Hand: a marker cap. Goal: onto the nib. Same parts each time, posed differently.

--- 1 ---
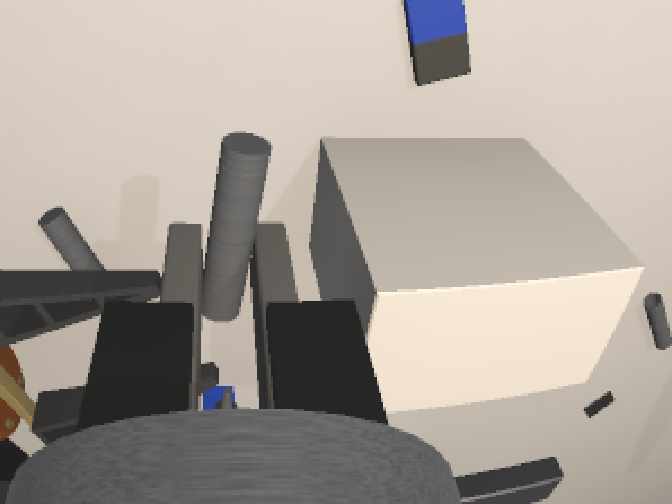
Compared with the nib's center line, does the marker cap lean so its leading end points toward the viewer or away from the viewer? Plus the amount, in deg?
0°
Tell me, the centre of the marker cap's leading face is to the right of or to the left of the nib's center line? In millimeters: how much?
4.1 mm left

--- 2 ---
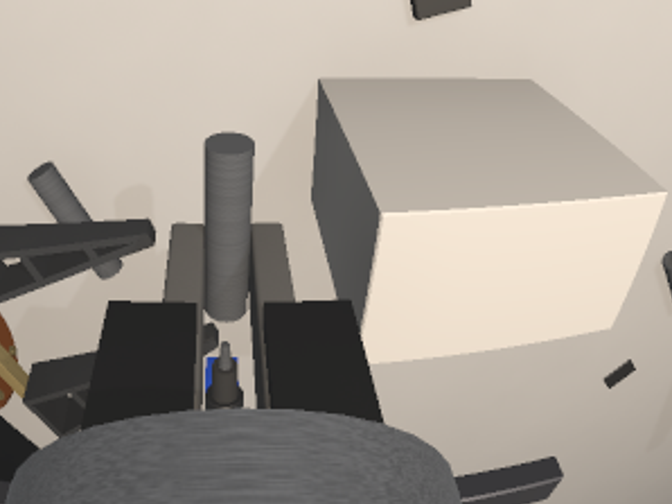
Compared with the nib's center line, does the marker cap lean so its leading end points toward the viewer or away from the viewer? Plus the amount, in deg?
0°
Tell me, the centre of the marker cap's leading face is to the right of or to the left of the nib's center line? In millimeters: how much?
0.0 mm

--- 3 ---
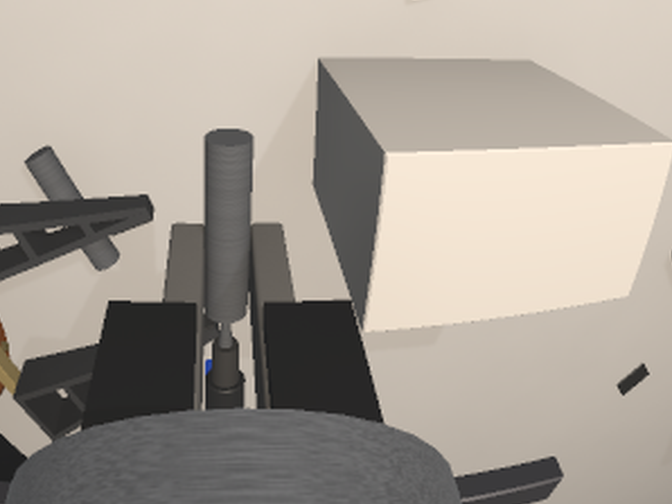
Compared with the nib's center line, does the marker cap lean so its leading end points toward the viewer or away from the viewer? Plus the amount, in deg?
0°
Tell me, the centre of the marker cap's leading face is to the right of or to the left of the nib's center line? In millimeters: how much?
0.0 mm

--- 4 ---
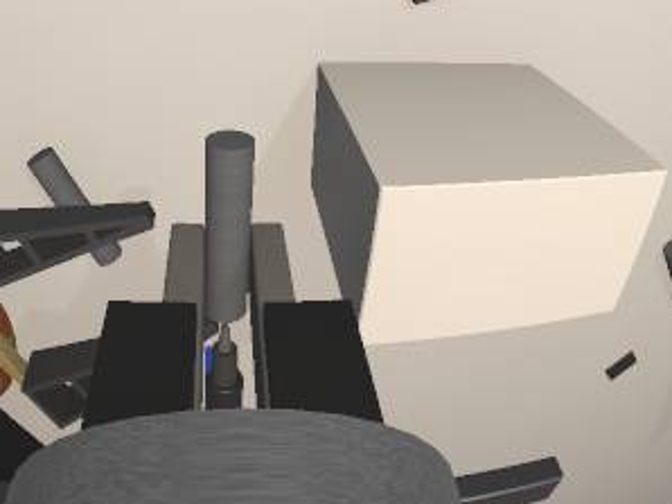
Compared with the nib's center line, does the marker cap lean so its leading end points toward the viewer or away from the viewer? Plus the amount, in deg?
2° toward
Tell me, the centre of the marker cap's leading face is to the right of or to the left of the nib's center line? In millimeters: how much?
0.1 mm right

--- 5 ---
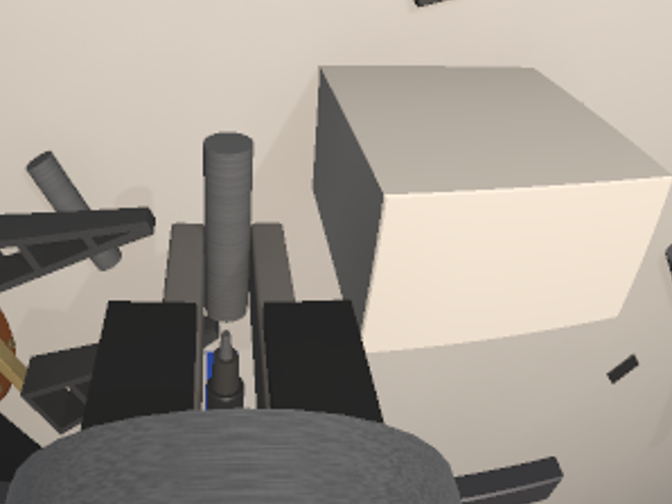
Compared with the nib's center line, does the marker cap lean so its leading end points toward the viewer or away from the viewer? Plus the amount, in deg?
0°
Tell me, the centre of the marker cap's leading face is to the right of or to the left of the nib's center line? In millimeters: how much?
0.0 mm

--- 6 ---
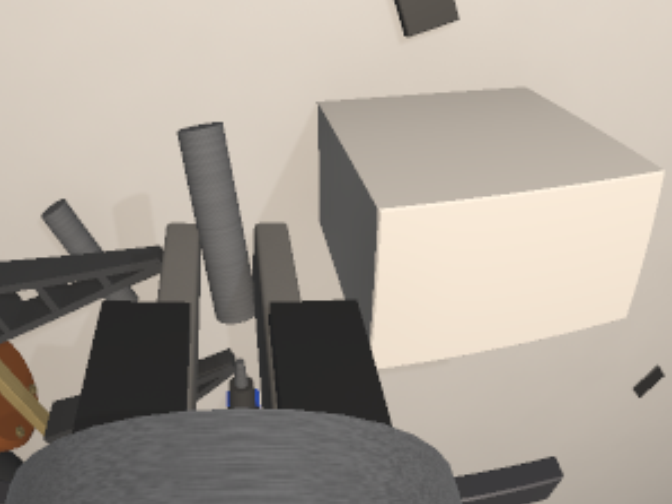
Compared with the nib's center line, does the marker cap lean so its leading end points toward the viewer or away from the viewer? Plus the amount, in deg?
12° toward
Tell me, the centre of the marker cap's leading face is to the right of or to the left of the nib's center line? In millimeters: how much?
0.0 mm

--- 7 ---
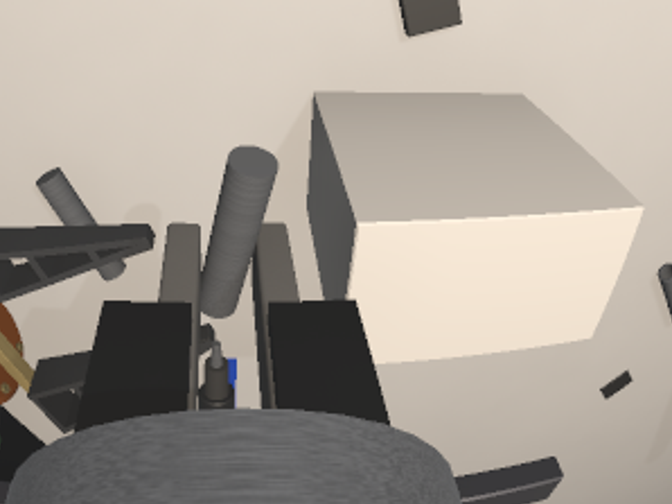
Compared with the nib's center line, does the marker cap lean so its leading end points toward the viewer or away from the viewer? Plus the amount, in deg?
10° away
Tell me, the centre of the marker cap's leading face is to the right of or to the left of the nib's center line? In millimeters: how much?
0.1 mm left

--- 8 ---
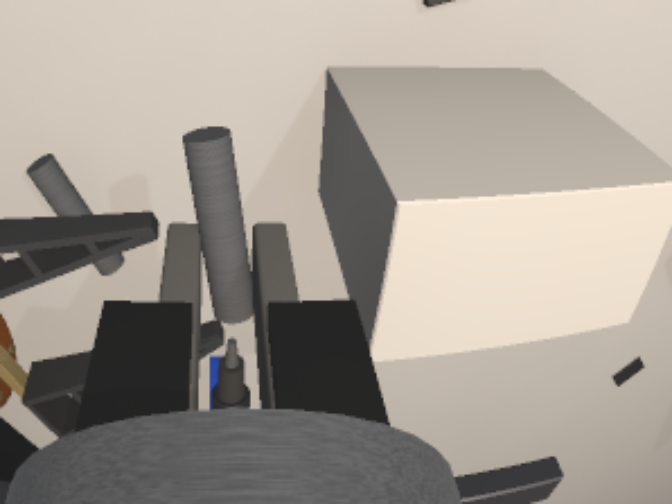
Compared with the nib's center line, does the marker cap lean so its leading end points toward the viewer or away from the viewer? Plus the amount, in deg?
8° toward
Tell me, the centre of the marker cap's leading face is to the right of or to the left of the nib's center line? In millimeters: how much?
0.7 mm right
